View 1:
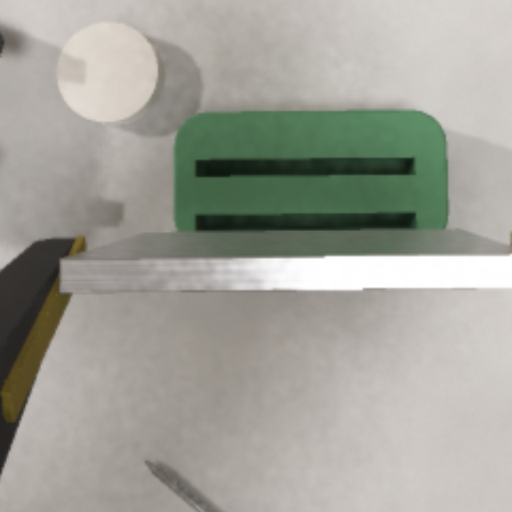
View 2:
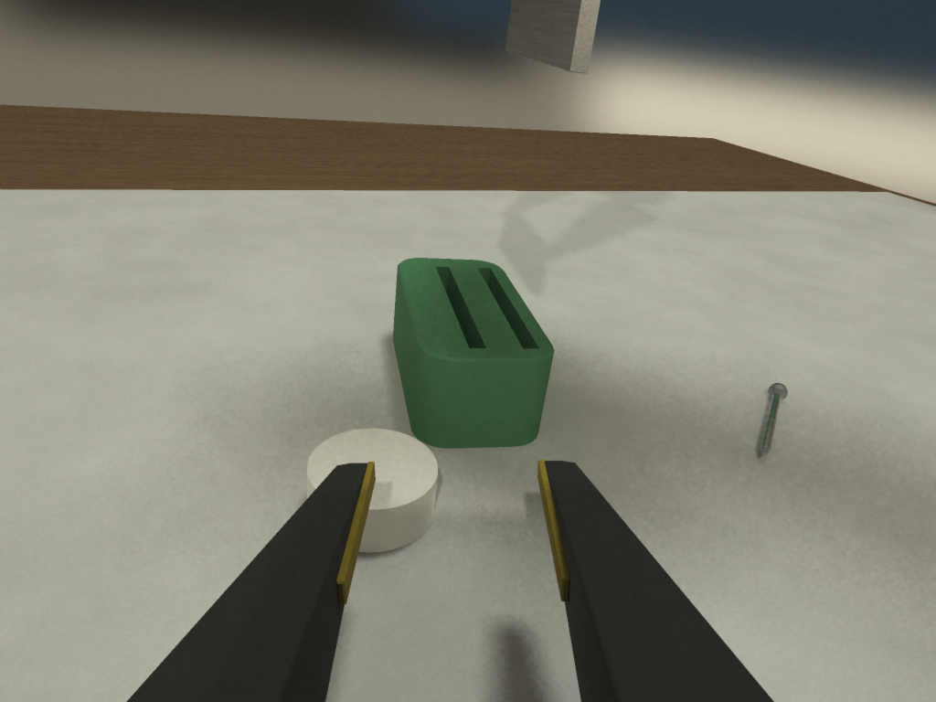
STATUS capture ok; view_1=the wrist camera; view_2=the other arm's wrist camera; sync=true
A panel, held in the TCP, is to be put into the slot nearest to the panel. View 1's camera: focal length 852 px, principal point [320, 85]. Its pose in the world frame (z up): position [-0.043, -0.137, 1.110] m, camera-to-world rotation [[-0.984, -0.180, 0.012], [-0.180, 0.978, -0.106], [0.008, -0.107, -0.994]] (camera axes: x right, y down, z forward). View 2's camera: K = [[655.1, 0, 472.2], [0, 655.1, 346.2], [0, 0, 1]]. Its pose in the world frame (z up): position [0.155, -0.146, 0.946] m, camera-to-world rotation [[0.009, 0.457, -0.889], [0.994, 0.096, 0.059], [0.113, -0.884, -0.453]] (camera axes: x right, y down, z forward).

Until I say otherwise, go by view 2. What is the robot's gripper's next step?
It's lined up and straight, so push it straight in.
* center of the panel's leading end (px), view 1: [303, 241]
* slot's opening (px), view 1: [306, 222]
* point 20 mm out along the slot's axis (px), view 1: [305, 226]
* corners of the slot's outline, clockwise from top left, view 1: [195, 214], [416, 212], [416, 229], [195, 232]
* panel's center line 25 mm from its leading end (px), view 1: [301, 252]
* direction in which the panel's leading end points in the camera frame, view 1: [-0.01, 0.11, 0.99]
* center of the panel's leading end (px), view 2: [540, 60]
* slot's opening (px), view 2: [504, 303]
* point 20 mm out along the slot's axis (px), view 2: [513, 245]
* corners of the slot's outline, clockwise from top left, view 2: [477, 267], [490, 268], [539, 348], [523, 348]
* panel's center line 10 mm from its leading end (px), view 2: [546, 20]
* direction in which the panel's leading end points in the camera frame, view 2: [-0.11, 0.88, 0.45]
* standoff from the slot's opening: 7.36 cm
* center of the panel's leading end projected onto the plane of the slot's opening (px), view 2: [504, 303]
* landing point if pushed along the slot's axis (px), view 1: [306, 222]
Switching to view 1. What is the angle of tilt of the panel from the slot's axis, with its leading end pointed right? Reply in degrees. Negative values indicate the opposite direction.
0
